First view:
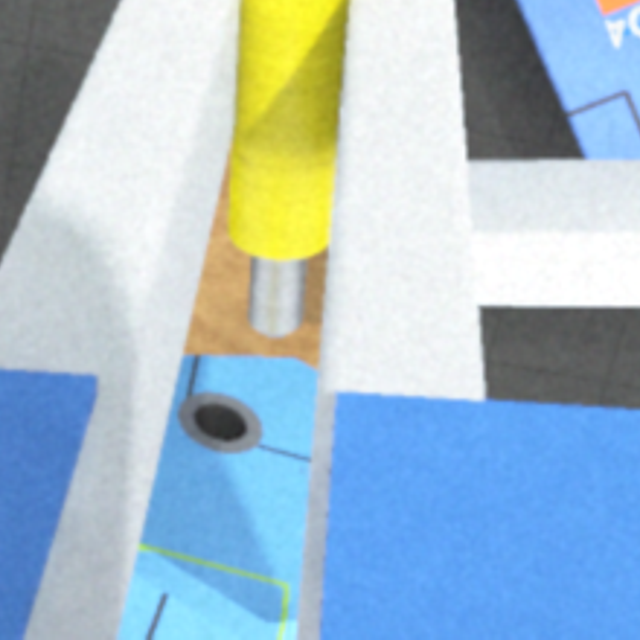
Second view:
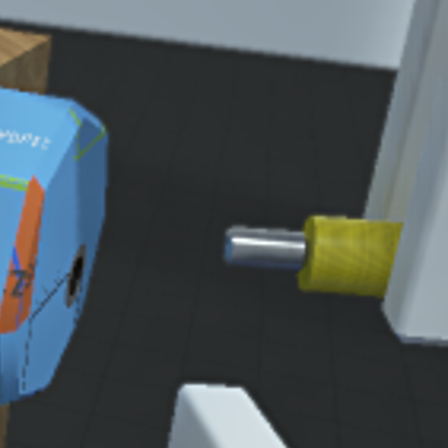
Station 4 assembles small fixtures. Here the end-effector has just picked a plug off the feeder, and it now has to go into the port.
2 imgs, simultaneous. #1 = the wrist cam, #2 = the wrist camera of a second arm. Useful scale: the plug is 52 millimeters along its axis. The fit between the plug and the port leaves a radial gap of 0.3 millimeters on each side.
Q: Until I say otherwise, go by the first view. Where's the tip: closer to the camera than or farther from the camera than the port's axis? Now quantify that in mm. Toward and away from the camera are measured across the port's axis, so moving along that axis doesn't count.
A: Closer, 9.5 mm
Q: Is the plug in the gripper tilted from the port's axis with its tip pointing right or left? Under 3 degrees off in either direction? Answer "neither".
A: Right
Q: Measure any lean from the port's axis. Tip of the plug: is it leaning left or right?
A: Right.
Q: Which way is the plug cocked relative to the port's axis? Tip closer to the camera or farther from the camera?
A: Farther
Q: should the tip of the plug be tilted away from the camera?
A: no
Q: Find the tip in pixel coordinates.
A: [274, 324]
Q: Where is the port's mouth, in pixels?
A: [220, 422]
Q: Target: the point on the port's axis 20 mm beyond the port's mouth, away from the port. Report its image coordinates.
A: [276, 272]
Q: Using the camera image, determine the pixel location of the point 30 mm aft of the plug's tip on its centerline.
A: [292, 52]
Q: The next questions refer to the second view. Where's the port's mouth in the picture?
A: [75, 275]
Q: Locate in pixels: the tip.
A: [224, 246]
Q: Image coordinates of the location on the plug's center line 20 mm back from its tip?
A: [374, 258]
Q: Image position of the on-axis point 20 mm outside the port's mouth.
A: [209, 307]
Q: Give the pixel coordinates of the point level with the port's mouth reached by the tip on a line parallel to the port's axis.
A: [83, 216]
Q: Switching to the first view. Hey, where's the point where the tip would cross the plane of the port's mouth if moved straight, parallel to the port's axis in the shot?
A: [214, 483]
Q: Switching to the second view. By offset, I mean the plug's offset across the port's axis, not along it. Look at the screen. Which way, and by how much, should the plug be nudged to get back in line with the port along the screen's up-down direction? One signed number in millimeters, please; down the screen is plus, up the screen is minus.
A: +8.7 mm
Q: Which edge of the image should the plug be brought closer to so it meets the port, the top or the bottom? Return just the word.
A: bottom
